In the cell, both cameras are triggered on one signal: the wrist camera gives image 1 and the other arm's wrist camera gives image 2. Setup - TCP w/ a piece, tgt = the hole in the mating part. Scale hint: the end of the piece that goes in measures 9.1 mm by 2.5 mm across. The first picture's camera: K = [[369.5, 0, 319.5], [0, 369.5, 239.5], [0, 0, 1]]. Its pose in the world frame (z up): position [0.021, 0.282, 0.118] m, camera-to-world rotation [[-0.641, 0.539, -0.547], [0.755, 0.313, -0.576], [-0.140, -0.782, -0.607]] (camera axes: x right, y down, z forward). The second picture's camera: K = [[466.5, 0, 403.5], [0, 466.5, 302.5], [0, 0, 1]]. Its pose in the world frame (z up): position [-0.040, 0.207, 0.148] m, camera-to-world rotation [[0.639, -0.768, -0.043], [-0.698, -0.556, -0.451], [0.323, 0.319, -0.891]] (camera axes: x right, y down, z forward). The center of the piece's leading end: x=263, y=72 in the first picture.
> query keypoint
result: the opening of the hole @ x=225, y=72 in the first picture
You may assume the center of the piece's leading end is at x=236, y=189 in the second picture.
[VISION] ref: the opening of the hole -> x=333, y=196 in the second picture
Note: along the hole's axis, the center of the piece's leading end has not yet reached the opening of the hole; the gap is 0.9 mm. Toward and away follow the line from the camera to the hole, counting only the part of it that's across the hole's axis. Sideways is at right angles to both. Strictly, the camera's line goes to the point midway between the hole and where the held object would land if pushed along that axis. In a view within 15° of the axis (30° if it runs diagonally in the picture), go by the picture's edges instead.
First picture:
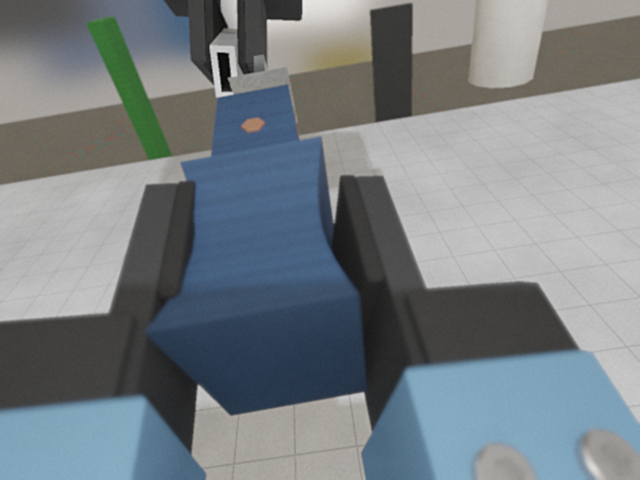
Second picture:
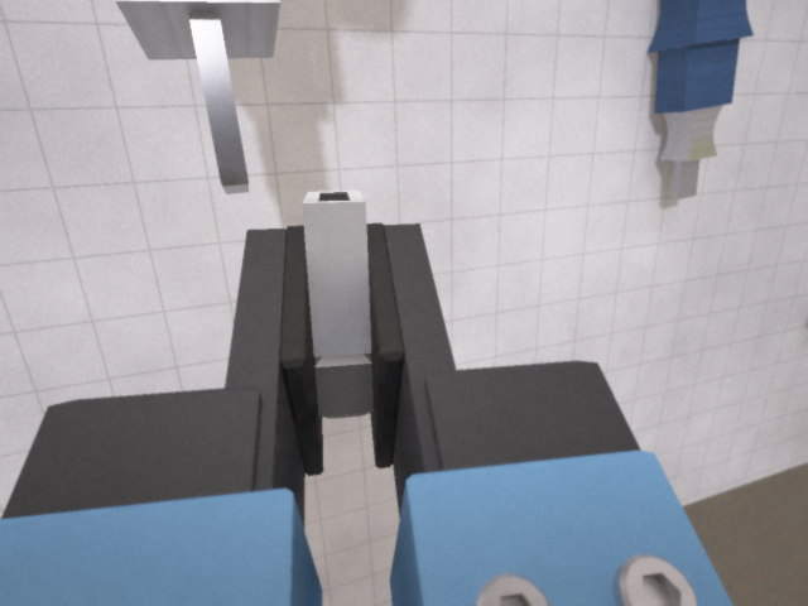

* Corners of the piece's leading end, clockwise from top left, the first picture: x=254, y=56, x=263, y=54, x=271, y=88, x=262, y=89
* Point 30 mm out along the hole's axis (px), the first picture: x=200, y=116
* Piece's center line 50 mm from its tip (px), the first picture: x=270, y=205
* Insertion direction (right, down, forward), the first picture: [-0.04, -0.63, 0.78]
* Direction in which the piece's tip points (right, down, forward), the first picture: [-0.13, -0.74, 0.66]
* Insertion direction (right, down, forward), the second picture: [0.01, 0.95, 0.31]
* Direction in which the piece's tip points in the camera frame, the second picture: [0.12, 0.98, 0.18]
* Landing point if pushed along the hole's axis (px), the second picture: x=237, y=199
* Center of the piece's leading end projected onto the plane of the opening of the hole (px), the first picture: x=263, y=71
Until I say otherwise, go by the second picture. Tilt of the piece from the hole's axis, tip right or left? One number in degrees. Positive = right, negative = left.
+4
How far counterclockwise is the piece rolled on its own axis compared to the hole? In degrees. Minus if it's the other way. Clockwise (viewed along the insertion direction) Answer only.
+10
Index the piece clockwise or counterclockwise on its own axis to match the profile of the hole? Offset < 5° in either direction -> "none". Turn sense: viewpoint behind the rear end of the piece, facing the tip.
Clockwise
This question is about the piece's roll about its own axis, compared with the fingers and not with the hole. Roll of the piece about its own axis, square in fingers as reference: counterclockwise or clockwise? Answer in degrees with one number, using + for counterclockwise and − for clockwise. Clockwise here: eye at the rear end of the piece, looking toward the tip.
+10
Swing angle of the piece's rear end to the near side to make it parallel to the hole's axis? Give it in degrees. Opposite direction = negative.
+9
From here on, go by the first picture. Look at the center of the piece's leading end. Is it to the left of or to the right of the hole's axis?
Right
